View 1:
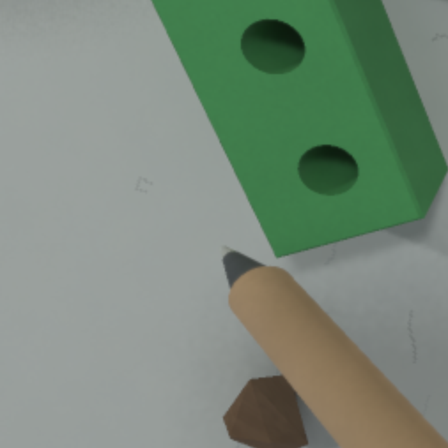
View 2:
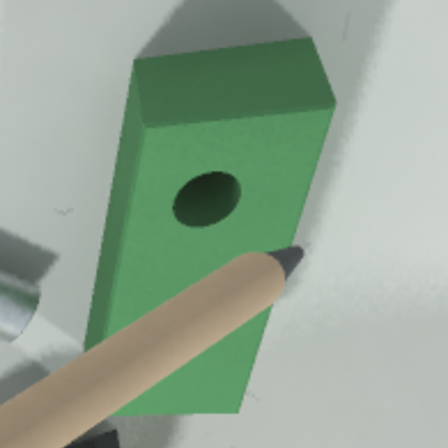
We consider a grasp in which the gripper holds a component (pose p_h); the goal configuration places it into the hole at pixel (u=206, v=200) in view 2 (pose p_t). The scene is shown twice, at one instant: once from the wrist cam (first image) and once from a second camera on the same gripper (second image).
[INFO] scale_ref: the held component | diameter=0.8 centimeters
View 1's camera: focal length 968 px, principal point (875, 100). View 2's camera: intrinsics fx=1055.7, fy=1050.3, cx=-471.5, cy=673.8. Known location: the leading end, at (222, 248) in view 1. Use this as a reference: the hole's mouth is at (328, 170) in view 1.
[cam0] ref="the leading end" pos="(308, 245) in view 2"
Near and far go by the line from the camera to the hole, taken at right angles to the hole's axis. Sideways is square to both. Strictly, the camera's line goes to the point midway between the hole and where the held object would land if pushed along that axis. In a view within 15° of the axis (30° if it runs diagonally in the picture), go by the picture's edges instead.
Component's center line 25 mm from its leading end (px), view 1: (283, 318)
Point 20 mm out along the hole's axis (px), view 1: (287, 220)
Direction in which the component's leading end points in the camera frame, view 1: [-0.74, -0.28, 0.62]
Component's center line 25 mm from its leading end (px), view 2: (221, 302)
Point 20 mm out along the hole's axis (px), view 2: (220, 268)
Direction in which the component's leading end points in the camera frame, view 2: [0.77, -0.48, 0.42]
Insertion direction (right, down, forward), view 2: [0.27, -0.77, 0.58]
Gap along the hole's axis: 18.6 mm
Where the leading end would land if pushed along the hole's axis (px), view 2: (289, 181)
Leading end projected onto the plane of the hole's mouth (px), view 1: (267, 198)
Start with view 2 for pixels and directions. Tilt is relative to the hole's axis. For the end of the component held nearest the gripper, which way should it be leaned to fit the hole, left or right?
right
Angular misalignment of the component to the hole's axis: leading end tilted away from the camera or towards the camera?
Away
